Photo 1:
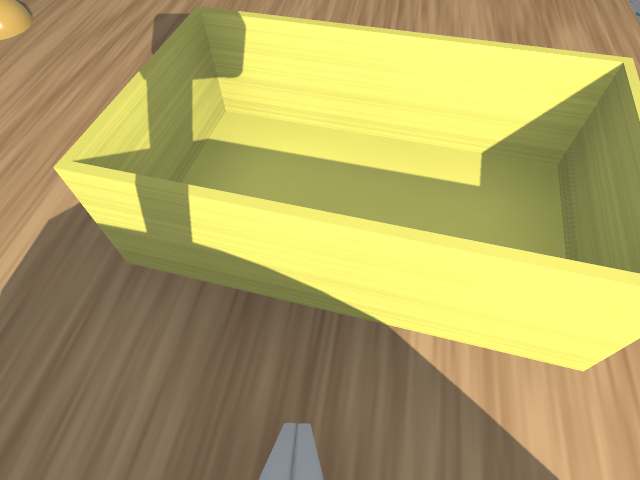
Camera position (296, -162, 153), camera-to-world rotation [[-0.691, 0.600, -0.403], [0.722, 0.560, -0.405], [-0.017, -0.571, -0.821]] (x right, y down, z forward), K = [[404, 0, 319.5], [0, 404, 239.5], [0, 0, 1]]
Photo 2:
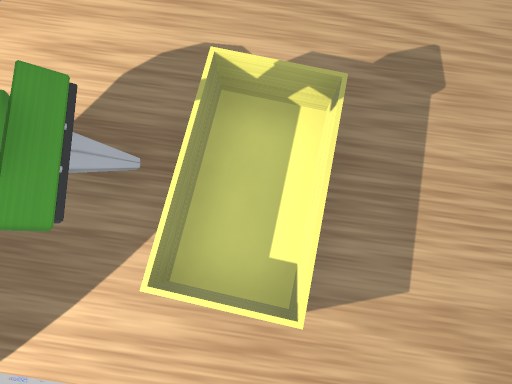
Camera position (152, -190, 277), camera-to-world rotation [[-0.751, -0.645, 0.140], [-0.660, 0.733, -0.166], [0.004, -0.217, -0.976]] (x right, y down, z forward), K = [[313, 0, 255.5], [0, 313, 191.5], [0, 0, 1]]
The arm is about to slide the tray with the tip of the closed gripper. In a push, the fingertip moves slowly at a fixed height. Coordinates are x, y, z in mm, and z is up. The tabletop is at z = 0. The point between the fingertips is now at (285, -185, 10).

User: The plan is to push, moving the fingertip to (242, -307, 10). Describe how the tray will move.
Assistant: It slides, and turns clockwise by about 20° (seen from above).

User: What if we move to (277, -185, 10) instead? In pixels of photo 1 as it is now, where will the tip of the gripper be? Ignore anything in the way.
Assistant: (315, 413)
